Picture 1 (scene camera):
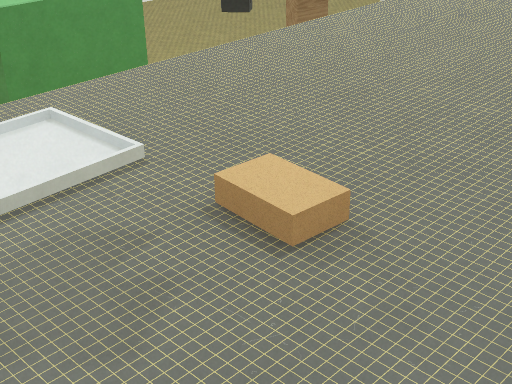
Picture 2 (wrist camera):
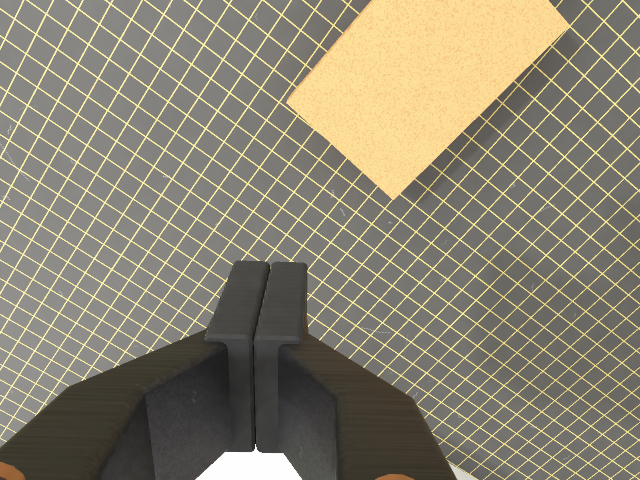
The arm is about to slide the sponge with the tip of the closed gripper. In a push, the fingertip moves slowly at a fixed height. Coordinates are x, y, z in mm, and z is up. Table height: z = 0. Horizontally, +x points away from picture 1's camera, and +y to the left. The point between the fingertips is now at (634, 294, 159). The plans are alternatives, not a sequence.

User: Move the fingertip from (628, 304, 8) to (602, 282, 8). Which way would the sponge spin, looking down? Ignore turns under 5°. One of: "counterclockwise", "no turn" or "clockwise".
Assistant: no turn

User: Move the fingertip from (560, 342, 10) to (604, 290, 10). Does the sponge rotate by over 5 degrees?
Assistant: Yes

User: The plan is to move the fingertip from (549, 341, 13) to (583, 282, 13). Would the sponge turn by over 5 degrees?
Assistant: Yes.

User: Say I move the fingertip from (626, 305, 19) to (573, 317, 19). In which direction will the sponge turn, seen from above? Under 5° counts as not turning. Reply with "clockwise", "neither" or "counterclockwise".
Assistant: counterclockwise

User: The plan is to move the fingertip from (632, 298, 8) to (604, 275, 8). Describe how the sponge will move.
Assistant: It slides along with almost no turn.

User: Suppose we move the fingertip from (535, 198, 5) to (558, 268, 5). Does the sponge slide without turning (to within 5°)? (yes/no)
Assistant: no
